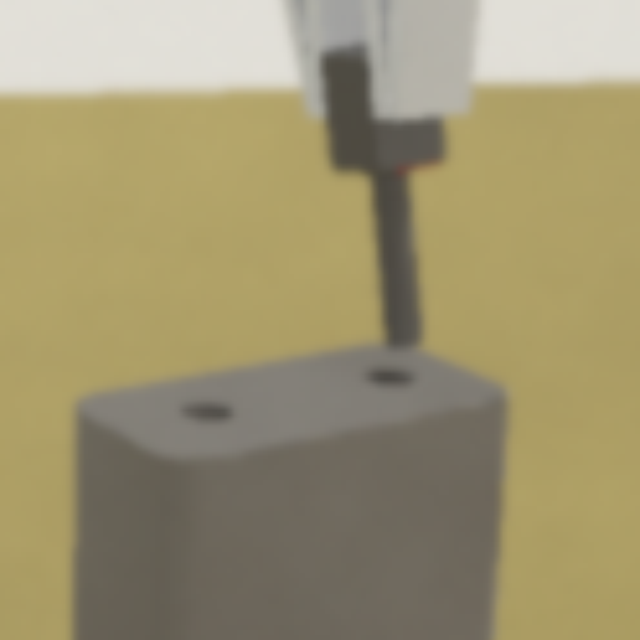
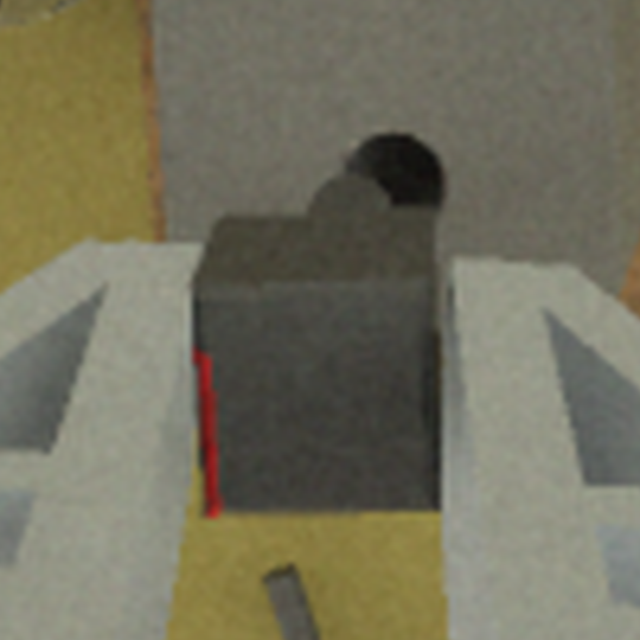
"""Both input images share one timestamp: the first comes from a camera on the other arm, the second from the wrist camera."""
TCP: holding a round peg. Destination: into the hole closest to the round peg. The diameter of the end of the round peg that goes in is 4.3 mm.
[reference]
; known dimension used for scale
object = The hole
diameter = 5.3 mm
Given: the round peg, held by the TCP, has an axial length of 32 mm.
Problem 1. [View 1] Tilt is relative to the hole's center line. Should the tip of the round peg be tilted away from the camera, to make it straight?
Yes
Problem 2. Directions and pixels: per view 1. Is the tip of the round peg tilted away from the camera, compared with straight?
No
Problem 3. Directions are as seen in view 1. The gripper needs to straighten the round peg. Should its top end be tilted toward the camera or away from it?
toward
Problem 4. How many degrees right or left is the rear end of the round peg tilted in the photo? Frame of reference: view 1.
7° left.
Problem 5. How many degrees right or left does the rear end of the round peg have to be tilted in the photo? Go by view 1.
7° right.
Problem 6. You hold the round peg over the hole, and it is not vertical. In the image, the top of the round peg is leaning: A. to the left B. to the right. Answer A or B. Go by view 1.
A
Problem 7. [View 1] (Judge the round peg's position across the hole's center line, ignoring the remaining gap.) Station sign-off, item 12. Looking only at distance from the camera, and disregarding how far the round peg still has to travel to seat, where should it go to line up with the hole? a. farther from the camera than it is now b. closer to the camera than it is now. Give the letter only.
a
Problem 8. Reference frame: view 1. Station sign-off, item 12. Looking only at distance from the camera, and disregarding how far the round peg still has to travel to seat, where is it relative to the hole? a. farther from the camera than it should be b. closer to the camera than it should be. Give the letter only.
b
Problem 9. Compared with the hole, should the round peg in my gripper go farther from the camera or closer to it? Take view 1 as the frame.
It should go farther from the camera.
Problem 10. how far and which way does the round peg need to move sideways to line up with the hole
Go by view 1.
1.3 mm left
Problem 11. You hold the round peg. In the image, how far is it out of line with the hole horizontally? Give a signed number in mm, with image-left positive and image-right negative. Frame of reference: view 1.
-1.3 mm
